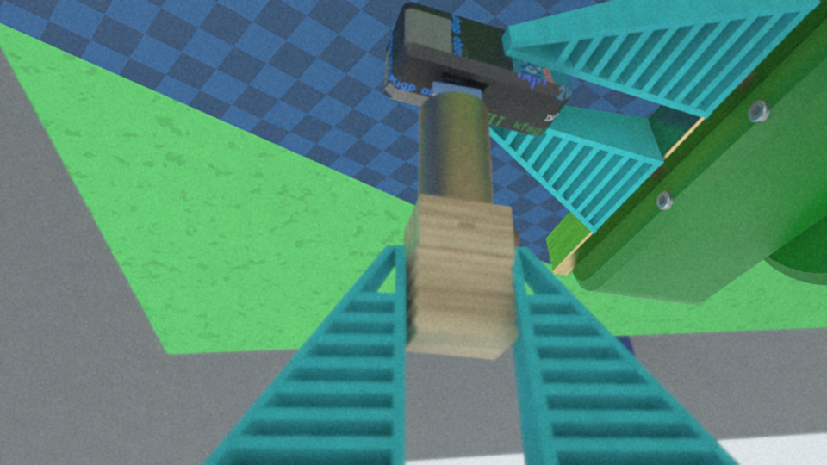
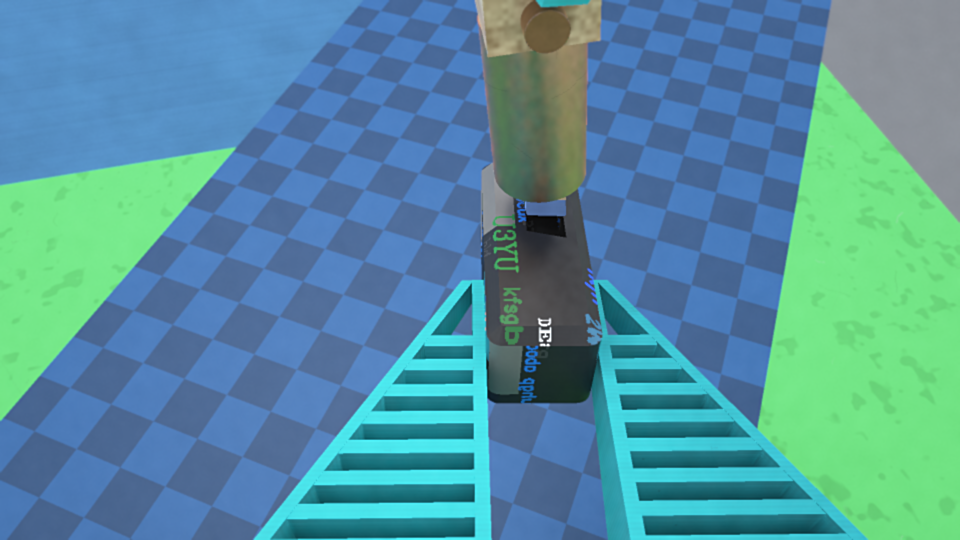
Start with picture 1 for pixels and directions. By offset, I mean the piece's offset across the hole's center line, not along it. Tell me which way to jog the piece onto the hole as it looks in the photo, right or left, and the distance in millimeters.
Right, 1.8 millimeters
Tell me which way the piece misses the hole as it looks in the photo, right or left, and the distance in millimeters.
Left, 1.8 millimeters
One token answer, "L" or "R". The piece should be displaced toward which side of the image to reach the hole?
R
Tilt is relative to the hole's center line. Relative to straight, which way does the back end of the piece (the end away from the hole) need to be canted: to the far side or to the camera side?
Camera side
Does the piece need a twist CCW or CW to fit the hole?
It needs a 6° twist CW.
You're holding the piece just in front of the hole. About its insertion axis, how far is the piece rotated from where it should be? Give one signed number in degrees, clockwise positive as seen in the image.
-6°
